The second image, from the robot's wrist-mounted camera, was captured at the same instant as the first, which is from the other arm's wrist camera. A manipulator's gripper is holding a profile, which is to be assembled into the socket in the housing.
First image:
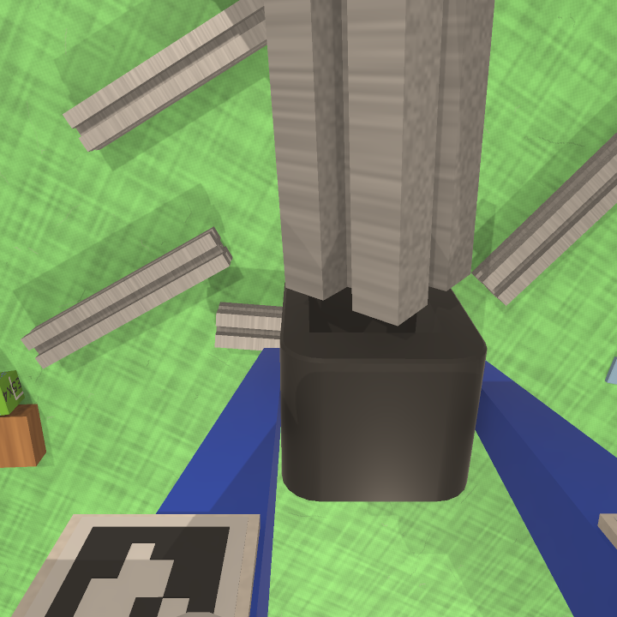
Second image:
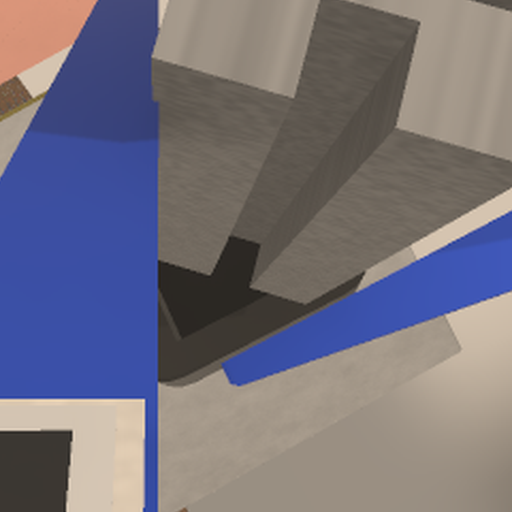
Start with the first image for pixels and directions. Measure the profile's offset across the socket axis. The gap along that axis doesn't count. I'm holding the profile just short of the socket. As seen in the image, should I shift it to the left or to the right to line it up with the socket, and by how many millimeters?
To the left, 1 mm

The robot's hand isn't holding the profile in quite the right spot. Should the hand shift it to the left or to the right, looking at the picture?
It should shift it to the left.

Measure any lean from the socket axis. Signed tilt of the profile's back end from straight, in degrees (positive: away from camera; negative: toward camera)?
-4°

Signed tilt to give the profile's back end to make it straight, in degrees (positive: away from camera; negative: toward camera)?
+4°

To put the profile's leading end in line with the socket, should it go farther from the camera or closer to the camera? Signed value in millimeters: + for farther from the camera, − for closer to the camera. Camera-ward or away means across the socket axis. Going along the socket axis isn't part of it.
6

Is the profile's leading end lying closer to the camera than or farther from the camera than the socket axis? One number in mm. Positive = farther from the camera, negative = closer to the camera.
-6

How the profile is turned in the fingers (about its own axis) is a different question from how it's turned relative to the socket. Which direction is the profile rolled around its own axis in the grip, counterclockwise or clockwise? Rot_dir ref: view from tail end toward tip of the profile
clockwise

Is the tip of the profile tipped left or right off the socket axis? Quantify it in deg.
3° right

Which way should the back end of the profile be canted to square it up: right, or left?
It should be canted right.
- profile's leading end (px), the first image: (378,280)
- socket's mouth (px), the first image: (370,305)
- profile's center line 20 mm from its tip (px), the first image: (379,146)
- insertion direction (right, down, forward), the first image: [-0.01, 0.91, 0.41]
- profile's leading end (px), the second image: (250,205)
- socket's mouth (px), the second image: (212,234)
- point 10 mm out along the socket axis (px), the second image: (208,224)
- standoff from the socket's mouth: 7 mm
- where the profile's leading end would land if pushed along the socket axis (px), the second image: (251,212)
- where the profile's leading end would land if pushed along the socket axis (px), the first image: (376,320)

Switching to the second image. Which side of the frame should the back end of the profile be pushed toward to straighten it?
Left
